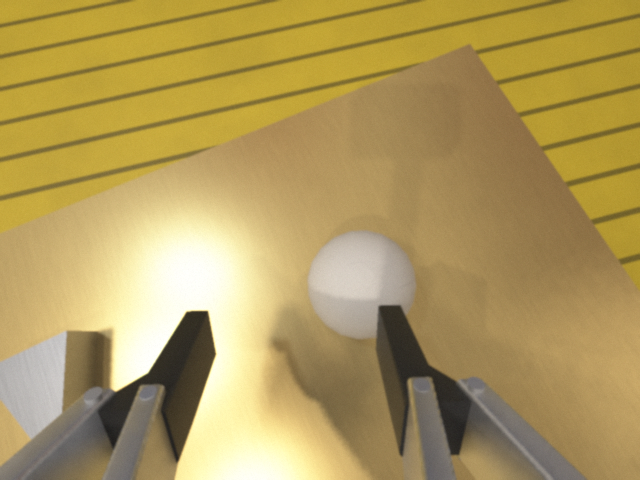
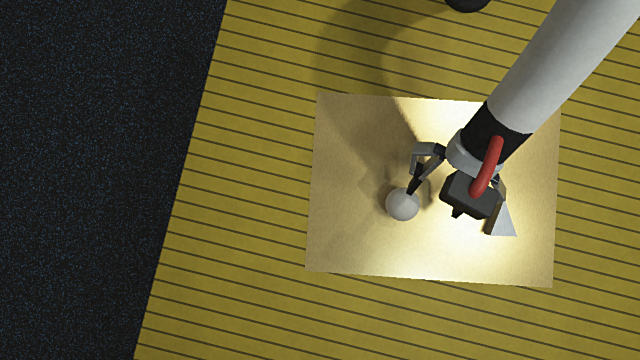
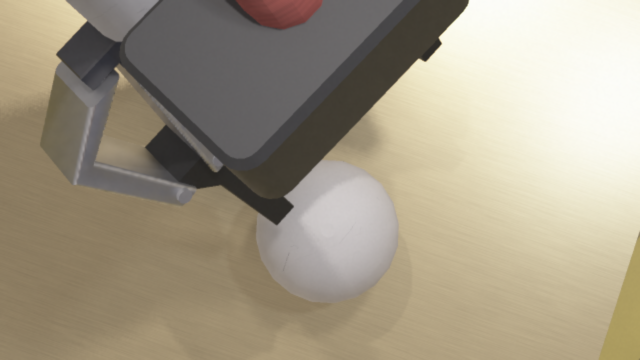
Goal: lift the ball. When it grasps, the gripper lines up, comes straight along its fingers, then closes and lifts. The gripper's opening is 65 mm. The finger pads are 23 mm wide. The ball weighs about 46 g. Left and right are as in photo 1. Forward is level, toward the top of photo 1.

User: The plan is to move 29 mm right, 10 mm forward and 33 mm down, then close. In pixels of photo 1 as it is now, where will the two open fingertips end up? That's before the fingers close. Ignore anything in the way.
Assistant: (292, 312) and (424, 308)

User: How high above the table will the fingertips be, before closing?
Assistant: 24 mm

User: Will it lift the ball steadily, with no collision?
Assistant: Yes

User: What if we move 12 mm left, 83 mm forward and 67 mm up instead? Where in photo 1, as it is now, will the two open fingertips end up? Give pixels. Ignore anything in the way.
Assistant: (121, 21) and (358, 16)

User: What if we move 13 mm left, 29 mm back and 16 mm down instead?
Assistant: (188, 403) and (343, 399)

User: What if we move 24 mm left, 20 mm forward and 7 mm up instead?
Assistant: (150, 280) and (316, 276)

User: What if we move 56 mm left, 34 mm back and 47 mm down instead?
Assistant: (123, 404) and (253, 400)

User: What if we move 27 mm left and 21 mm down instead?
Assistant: (166, 333) and (310, 329)

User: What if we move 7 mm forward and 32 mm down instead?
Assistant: (233, 317) and (366, 314)

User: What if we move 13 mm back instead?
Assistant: (210, 367) and (378, 363)
